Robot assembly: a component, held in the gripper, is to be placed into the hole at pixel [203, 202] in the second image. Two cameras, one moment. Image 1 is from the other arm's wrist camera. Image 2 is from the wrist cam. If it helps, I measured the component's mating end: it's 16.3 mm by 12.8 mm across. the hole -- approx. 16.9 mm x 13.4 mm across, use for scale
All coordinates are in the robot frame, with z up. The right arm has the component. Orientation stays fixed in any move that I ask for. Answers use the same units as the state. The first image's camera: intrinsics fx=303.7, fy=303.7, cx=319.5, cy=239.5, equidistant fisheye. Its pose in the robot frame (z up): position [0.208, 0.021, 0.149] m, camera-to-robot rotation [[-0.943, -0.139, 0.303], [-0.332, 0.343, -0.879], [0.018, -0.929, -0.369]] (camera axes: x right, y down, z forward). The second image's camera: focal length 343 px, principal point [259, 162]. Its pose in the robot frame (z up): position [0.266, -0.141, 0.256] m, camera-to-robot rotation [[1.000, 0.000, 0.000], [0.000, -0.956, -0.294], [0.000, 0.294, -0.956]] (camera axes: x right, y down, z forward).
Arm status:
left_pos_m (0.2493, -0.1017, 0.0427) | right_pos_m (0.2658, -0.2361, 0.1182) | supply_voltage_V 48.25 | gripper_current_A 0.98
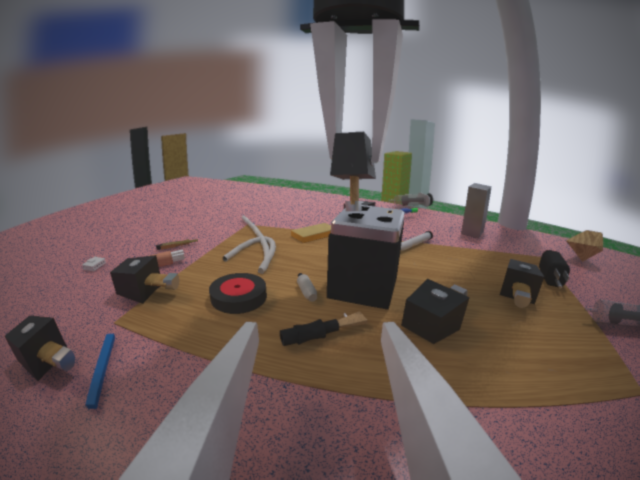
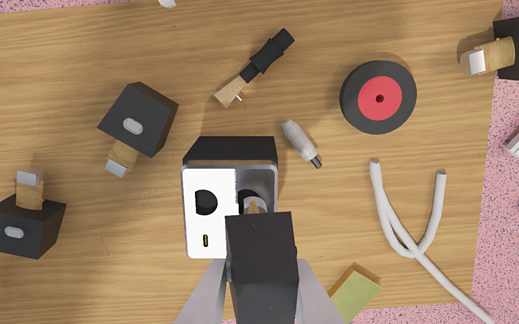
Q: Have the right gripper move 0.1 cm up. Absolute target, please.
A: (0.2658, -0.2361, 0.1192)
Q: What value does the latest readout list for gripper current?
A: 0.98 A
